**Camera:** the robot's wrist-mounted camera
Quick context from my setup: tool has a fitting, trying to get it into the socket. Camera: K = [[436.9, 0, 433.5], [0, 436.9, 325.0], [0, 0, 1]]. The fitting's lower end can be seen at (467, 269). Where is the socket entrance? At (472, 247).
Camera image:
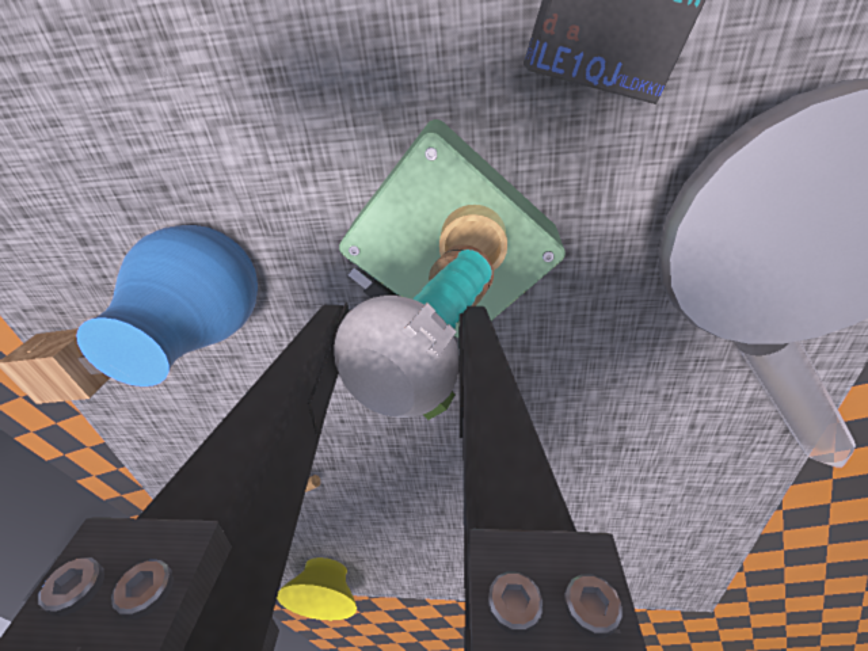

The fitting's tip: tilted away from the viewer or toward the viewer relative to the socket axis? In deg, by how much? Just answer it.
0°

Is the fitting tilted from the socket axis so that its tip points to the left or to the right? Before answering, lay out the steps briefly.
Tip at (467, 269)
50 mm back along its center line: (389, 365)
If it were straight, that would be at (462, 377)
The difference has a component of 74.4 px to the left
At about 4.35 px/mm, that's 74.4 / 4.35 = 17.1 mm
Its back end leans asin(17.1 / 50) = 20° that way, so its tip points to the right
Final answer: Right

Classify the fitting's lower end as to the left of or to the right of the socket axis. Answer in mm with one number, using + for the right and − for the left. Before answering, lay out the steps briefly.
Tip at (467, 269), socket at (472, 247)
Gap along the axis ≈ 13.4 mm
Pushed straight in, it lands at (468, 250)
Its miss has a component of 4.4 px to the left
Scale that way ≈ 2.95 px/mm
Offset = 4.4 / 2.95 = 1.5 mm
Final answer: -1.5

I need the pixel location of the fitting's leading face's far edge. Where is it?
(466, 292)

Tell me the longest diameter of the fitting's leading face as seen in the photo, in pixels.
54 px

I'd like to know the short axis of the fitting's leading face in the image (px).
44 px

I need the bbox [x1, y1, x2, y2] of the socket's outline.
[444, 220, 501, 272]

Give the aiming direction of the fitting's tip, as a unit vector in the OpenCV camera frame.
[0.42, -0.54, 0.73]

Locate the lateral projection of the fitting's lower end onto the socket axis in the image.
(472, 266)
